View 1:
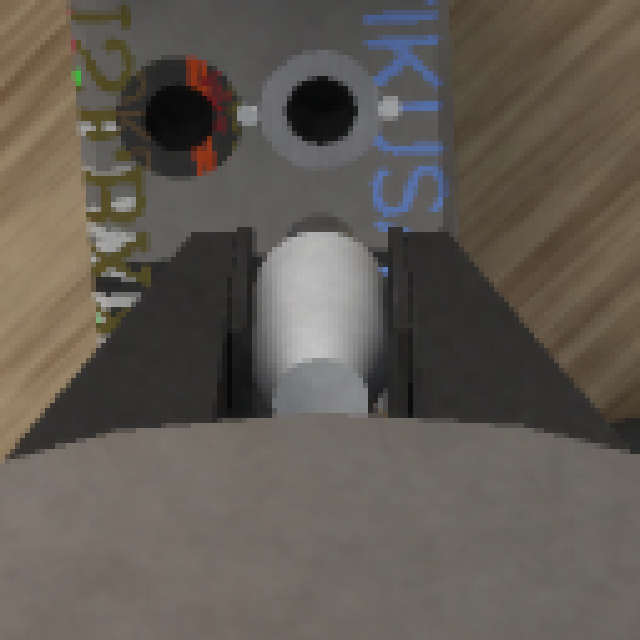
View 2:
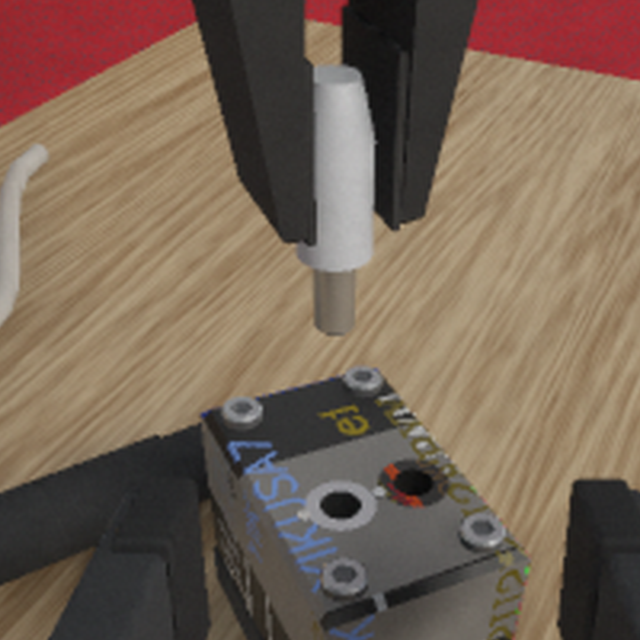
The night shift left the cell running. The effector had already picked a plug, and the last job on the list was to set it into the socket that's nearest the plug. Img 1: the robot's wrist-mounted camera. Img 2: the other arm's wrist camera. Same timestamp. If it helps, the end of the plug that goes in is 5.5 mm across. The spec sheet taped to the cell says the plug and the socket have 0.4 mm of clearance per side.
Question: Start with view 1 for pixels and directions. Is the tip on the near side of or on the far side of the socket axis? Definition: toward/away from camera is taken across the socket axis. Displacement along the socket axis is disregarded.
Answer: Far side
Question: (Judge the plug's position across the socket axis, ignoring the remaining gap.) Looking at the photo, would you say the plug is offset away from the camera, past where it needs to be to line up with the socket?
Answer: Yes
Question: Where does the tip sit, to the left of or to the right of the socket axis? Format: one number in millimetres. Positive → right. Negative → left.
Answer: +0.1
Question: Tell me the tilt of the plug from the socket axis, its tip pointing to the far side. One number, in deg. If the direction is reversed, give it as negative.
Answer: 0
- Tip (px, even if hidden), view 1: (320, 244)
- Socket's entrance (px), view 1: (321, 110)
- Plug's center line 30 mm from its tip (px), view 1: (321, 391)
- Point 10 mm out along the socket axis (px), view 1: (320, 141)
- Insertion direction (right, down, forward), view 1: [-0.06, -0.29, 0.96]
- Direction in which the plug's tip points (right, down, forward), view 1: [-0.07, -0.29, 0.95]
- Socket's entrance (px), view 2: (340, 505)
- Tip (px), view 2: (334, 328)
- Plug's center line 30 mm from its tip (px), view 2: (333, 93)
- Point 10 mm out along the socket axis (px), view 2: (341, 454)
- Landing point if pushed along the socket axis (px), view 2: (334, 493)
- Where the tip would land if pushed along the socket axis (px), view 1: (321, 140)
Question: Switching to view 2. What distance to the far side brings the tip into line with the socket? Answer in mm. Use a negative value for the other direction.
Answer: -2.5
